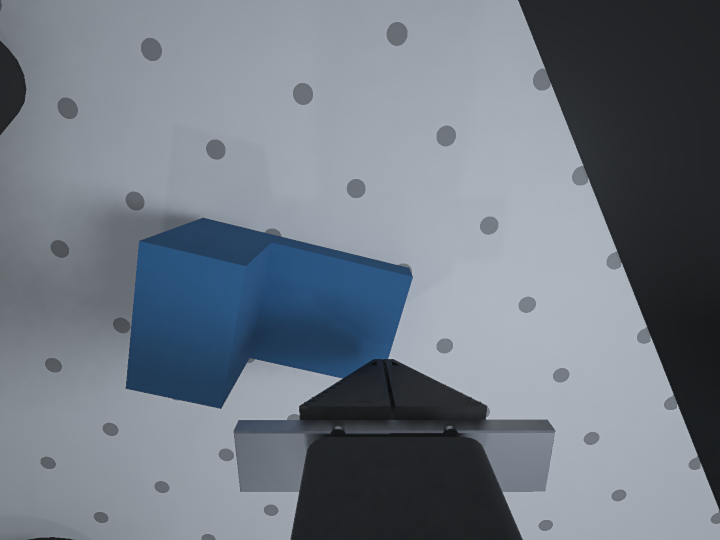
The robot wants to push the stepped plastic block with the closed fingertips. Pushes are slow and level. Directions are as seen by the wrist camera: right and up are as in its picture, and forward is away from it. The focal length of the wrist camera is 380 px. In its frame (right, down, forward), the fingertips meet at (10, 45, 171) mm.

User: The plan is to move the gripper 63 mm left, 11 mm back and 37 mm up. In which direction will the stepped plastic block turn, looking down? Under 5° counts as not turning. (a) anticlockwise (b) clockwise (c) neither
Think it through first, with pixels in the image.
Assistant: The push goes from (383, 369) to (234, 287).
In the image, it goes mostly left.
The center of mass is at (254, 306). Projected to the push's height, it's at (247, 315).
The push's line passes above the center of mass.
Pushing left, above the center of mass, turns it counterclockwise.
Answer: a

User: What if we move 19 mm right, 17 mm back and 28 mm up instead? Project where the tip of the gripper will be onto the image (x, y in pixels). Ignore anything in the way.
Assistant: (433, 310)

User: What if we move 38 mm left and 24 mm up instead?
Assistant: (298, 315)

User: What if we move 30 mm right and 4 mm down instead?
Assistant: (449, 378)
